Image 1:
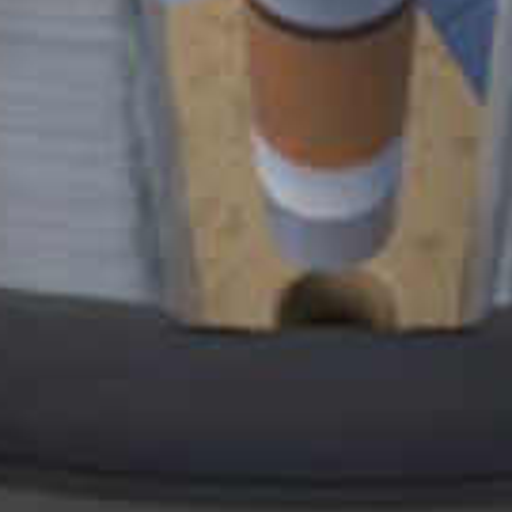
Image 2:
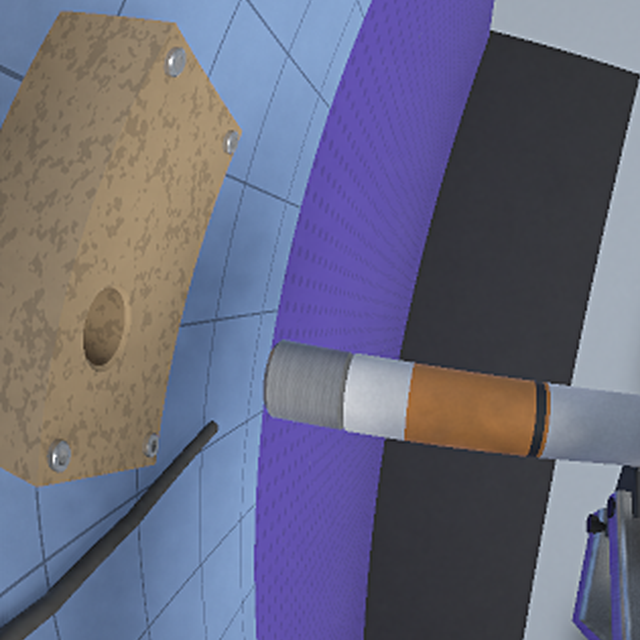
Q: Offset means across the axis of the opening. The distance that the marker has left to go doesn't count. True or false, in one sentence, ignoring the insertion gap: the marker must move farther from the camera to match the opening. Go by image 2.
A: True, it must move farther from the camera.
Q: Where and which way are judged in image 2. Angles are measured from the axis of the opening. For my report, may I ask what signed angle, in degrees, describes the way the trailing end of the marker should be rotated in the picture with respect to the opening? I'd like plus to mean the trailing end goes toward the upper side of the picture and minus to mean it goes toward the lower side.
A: -4°
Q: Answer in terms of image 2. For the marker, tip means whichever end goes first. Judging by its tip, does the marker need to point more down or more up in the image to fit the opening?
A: up
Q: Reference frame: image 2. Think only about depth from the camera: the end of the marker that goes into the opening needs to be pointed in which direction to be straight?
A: Away from the camera
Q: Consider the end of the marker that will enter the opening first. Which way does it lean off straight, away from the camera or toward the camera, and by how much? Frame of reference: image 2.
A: Toward the camera, 2°
